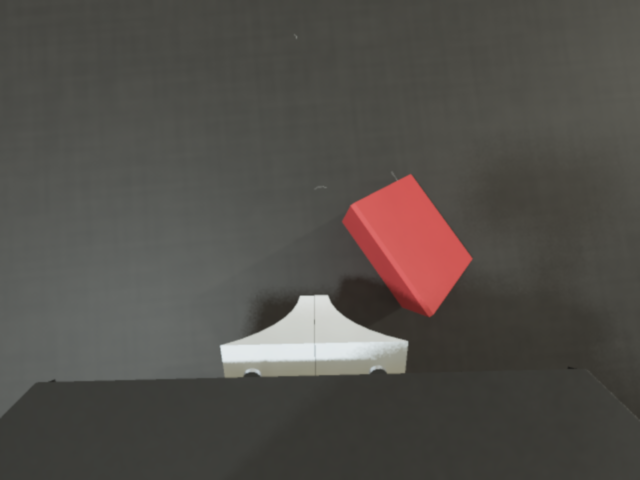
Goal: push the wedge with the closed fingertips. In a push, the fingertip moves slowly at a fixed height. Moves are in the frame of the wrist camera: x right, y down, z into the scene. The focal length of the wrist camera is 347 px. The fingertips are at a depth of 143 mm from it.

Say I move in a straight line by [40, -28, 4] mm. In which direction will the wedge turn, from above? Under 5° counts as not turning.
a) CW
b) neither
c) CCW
b

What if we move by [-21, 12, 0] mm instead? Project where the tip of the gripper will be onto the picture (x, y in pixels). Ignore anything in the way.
[264, 340]

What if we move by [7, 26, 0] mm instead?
[332, 374]

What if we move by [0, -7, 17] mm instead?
[314, 288]

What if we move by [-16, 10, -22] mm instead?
[267, 350]
